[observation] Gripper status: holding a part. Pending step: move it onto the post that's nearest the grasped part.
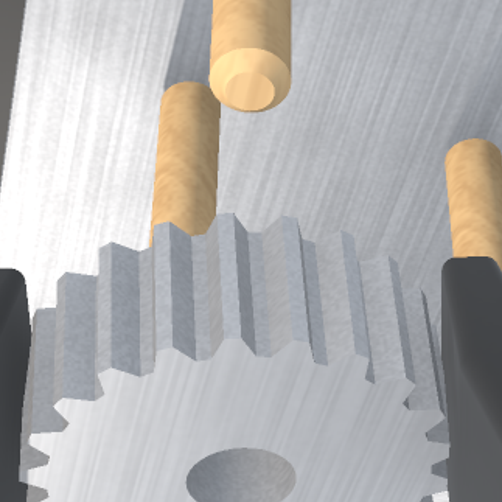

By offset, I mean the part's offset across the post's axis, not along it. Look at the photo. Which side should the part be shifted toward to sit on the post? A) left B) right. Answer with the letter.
B
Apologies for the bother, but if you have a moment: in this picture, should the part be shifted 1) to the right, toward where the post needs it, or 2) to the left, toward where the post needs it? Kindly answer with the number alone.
1
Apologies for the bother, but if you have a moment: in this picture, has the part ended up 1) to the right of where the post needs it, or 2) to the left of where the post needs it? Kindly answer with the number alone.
2
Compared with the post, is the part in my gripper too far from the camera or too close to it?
It's too close to the camera.
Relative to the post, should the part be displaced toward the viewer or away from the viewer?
Away from the viewer
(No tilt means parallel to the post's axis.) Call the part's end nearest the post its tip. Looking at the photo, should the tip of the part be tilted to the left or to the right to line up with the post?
To the right.
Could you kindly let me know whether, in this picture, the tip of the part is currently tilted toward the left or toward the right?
The tip is tilted toward the left.
